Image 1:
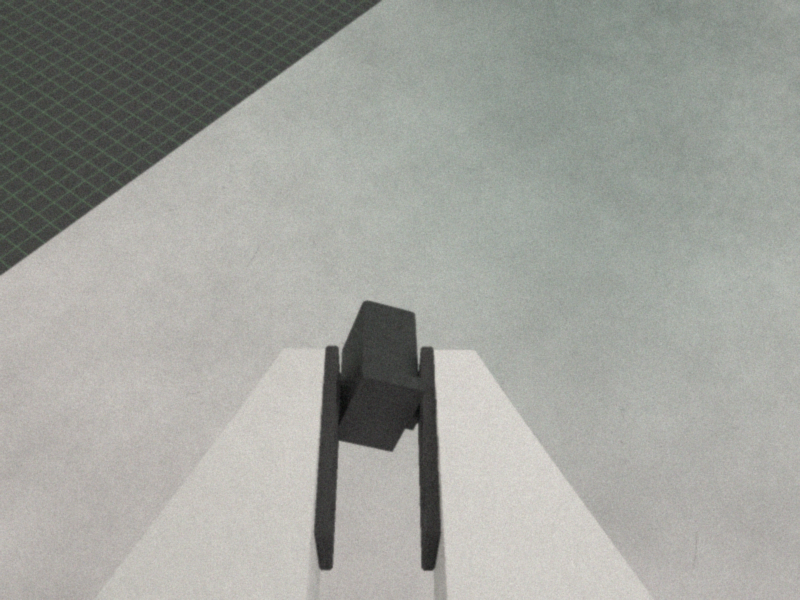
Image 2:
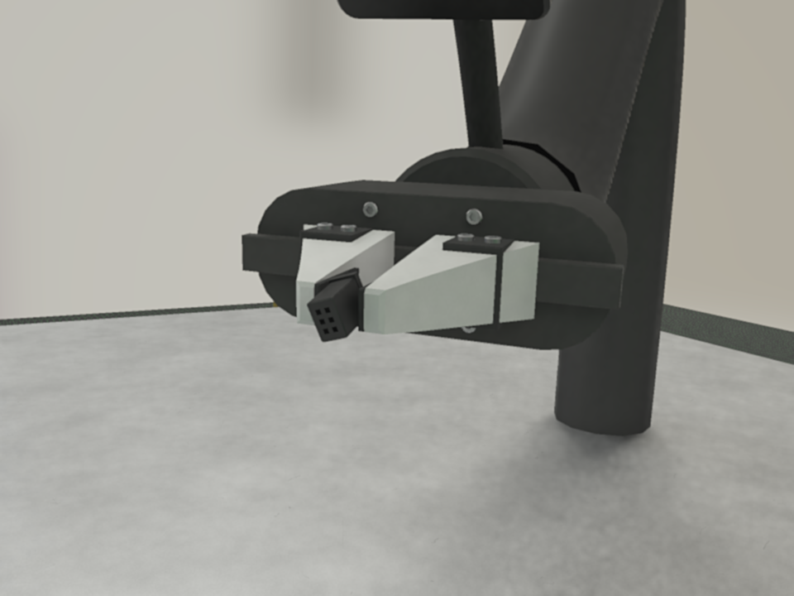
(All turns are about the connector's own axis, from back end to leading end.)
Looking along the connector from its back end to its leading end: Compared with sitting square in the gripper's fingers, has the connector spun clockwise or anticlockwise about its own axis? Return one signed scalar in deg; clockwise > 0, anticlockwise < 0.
18.5
